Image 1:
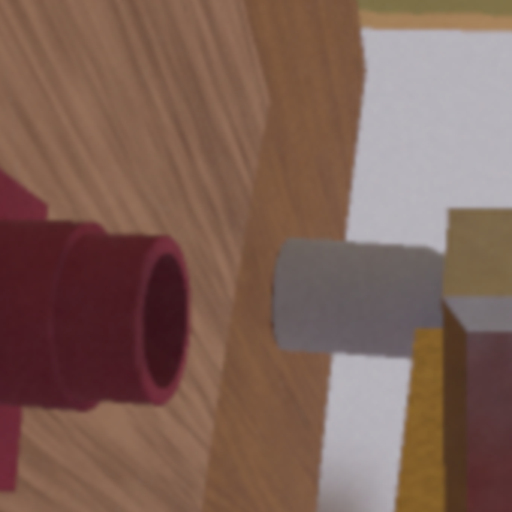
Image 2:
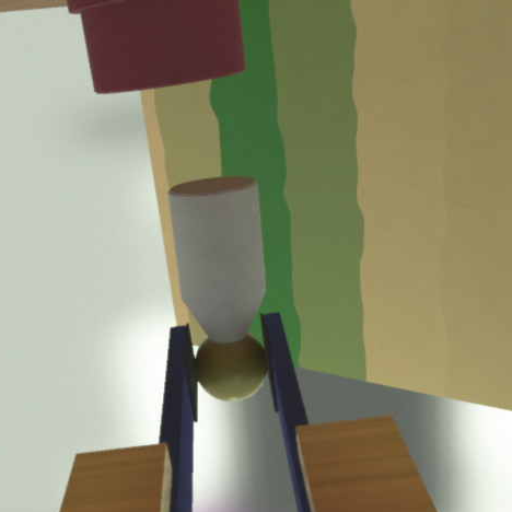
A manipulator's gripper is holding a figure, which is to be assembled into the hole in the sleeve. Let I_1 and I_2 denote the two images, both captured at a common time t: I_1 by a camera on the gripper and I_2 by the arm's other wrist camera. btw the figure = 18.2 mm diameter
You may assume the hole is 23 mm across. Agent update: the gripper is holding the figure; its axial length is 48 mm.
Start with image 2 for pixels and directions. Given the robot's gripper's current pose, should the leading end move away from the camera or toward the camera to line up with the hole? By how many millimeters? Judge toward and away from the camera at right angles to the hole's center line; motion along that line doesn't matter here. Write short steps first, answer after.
Image 2: leading end at (212, 184), hole at (170, 81)
Image 1: leading end at (283, 293), hole at (166, 320)
Let g be the gap along the axis, d the offset away from image 2's camera, and s the offset to the right in image 2
s ≈ 5.5 mm
In image 2 it looks 20.5 mm out along the axis: 1.0 g - 0.05 d = 20.5
In image 1 it looks -5.3 mm across the axis (down is positive): -0.44 d - 0.9 s = -5.3
Solving: g = 20.5 mm, d = 0.8 mm
So: Toward, 0.8 mm
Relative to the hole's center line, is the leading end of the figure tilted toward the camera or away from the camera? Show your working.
Leading end at (212, 184)
30 mm back along its center line: (226, 322)
If it were straight, that would be at (229, 320)
The difference has a component of 1.5 px toward the camera
At about 1.75 px/mm, that's 1.5 / 1.75 = 0.9 mm
Its rear end leans asin(0.9 / 30) = 2° that way, so its leading end points away from the camera
So: Away
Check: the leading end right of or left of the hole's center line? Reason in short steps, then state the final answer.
Leading end at (212, 184), hole at (170, 81)
Gap along the axis ≈ 20.5 mm
Pushed straight in, it lands at (198, 77)
Its miss has a component of 29.0 px right
Scale that way ≈ 5.27 px/mm
Offset = 29.0 / 5.27 = 5.5 mm
So: Right
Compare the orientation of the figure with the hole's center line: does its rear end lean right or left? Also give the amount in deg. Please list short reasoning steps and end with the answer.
Leading end at (212, 184)
30 mm back along its center line: (226, 322)
If it were straight, that would be at (229, 320)
The difference has a component of 2.9 px left
At about 4.6 px/mm, that's 2.9 / 4.6 = 0.6 mm
Its rear end leans asin(0.6 / 30) = 1° that way, so its leading end points right
So: Left, 1 degree
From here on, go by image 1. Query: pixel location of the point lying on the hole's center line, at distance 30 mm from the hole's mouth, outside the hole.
(341, 328)
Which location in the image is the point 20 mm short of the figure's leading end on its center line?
(405, 301)
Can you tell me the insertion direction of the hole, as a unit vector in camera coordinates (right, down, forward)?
[-1.00, -0.03, 0.04]
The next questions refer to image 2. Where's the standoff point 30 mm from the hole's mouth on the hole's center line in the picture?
(191, 234)
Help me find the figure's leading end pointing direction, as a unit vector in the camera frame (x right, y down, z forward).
[-0.12, -0.93, -0.36]
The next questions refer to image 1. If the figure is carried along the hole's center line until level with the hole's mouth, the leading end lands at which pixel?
(164, 288)
